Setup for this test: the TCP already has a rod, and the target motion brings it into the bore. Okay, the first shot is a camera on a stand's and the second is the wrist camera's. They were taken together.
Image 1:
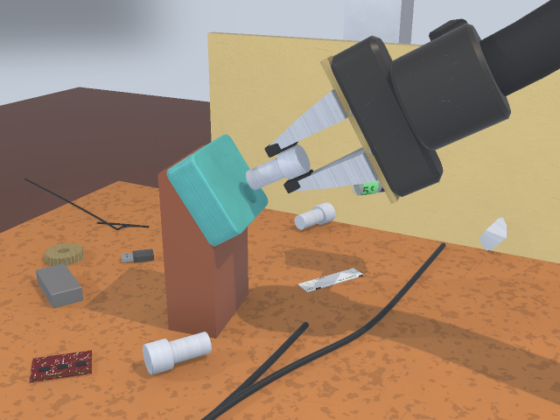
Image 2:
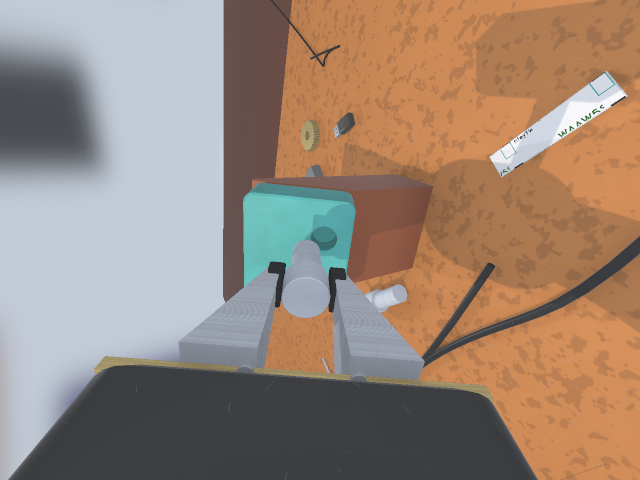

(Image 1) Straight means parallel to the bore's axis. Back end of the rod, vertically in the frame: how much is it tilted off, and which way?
4°, down

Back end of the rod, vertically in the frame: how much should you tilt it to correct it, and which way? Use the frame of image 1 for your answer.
4°, up

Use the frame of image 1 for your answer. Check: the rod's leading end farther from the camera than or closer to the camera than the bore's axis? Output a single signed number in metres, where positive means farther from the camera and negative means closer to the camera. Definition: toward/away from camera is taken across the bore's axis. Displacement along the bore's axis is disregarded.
-0.0071

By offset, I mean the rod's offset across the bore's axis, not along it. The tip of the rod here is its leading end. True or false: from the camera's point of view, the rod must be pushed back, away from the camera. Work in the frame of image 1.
True

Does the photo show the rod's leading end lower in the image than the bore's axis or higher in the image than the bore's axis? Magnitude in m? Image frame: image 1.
Higher, 0.0096 m

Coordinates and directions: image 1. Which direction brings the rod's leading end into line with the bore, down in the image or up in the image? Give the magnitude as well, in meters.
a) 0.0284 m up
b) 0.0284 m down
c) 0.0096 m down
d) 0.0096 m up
c

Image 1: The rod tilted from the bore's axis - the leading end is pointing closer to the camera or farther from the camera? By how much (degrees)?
0°

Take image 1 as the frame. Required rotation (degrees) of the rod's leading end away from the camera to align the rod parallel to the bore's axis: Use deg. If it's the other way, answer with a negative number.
0
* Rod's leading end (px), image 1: (251, 180)
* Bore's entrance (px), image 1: (250, 194)
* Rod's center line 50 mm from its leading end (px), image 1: (302, 158)
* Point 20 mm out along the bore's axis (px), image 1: (268, 184)
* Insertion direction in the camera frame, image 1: [-0.81, 0.41, 0.43]
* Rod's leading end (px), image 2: (306, 252)
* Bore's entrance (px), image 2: (323, 238)
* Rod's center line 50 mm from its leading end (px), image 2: (305, 298)
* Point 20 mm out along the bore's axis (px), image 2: (322, 251)
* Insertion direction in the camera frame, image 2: [0.04, -0.41, 0.91]
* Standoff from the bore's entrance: 0.0112 m
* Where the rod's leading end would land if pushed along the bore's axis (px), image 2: (307, 245)
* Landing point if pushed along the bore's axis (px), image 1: (241, 185)

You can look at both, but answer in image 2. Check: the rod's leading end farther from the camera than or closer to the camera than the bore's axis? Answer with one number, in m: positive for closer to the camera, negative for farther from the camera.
-0.0062
